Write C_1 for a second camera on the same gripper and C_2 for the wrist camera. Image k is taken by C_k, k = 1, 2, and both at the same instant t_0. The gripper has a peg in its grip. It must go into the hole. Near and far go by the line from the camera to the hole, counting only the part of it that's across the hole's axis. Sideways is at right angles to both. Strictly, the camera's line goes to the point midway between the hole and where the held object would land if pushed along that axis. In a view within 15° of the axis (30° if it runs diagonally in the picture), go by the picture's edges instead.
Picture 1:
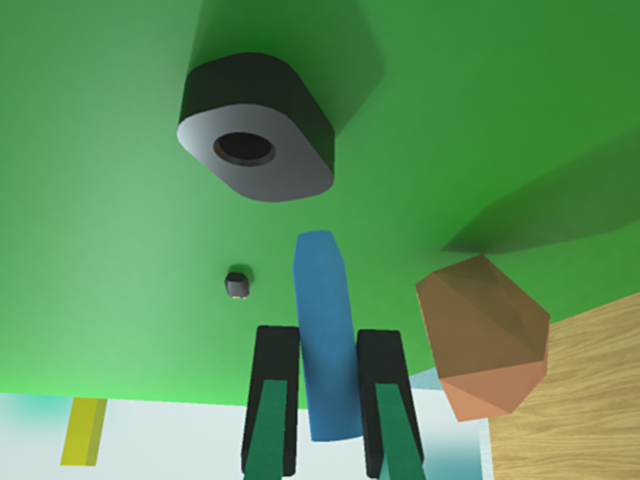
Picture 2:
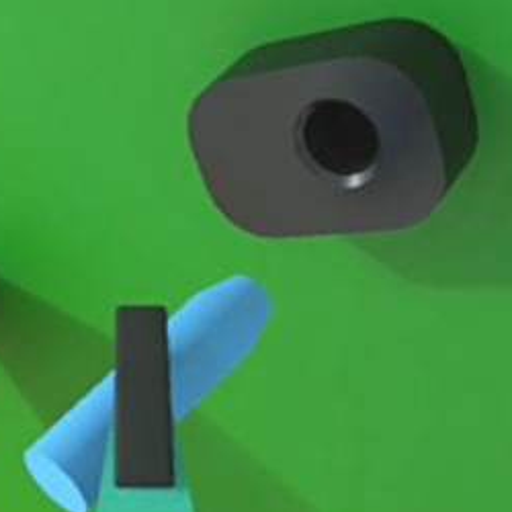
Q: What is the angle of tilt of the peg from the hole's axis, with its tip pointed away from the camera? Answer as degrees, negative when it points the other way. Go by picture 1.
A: -9
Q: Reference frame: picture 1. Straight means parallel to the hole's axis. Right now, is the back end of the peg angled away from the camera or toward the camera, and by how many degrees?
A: Away from the camera, 9 degrees
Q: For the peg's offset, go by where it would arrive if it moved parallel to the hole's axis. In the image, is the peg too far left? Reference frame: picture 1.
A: No
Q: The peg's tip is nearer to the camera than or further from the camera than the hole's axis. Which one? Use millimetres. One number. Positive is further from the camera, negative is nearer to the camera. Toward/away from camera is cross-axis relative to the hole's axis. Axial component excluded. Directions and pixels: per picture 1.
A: 1.8
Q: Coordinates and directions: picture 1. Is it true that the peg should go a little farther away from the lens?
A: No
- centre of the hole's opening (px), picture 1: (244, 150)
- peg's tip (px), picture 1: (314, 234)
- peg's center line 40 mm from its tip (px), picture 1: (336, 411)
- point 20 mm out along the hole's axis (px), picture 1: (237, 224)
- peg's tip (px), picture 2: (250, 296)
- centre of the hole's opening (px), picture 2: (336, 143)
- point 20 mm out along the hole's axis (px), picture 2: (278, 207)
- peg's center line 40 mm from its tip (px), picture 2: (80, 459)
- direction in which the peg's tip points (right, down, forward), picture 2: [0.67, -0.63, 0.38]
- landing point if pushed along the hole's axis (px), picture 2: (307, 229)
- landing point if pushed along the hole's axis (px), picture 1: (317, 159)
